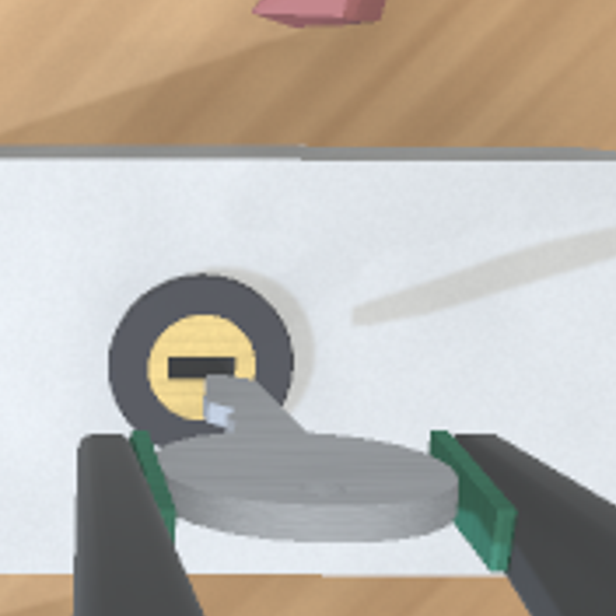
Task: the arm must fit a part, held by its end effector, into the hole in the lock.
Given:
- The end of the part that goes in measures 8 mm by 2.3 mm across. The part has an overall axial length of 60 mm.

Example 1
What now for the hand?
It's lined up and straight, so guide it straight in.
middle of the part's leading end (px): [216, 384]
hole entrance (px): [201, 367]
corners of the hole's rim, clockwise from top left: [168, 356], [235, 356], [234, 379], [168, 378]
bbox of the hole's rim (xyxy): [168, 356, 235, 379]
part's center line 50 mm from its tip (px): [309, 492]
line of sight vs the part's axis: 15.1 deg
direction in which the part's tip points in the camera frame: [0.01, -0.20, 0.98]
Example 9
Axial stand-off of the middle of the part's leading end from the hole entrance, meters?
Can't tell exactly when looking along the axis: probably 0.0000 to 0.0180 m. A look from the side would settle it.
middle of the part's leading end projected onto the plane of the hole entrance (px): [203, 368]
